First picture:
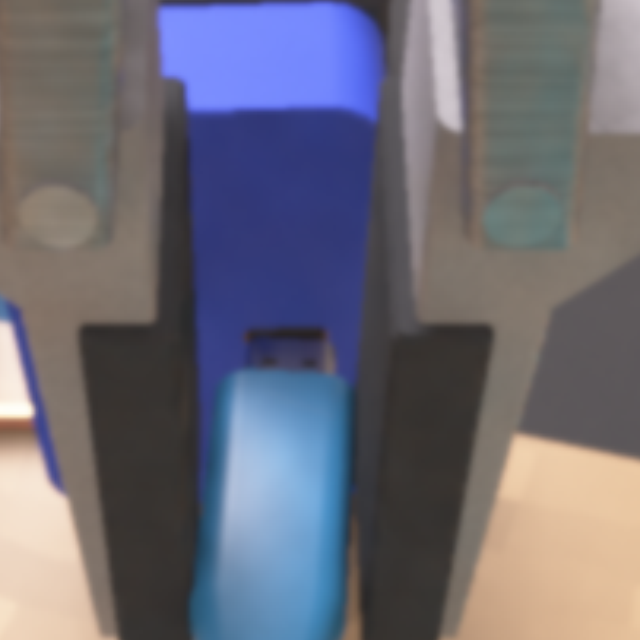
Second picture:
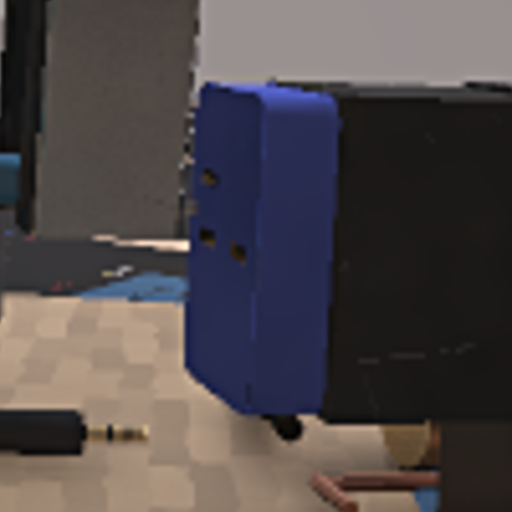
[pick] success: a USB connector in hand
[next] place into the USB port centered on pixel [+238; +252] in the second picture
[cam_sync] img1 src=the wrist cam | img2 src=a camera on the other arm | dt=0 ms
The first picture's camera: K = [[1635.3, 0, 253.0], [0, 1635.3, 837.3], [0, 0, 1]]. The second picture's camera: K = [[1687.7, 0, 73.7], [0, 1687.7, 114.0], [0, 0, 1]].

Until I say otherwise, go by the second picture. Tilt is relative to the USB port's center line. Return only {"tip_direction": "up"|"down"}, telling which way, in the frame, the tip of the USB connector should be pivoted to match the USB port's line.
{"tip_direction": "up"}
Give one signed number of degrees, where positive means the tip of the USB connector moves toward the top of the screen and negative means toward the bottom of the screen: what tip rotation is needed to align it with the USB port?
7
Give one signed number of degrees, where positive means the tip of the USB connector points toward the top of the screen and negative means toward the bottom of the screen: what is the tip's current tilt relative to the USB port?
-7
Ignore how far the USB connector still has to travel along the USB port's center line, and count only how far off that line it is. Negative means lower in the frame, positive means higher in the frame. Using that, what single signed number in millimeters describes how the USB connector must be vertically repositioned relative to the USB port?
-8 mm
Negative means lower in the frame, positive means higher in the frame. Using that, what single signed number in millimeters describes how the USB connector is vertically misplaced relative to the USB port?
+8 mm
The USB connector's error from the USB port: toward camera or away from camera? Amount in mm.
Toward camera, 2 mm.
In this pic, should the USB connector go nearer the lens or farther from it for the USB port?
Farther
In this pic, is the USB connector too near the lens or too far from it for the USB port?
Too near
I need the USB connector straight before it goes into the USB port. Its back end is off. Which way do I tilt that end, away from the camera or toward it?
Toward the camera.
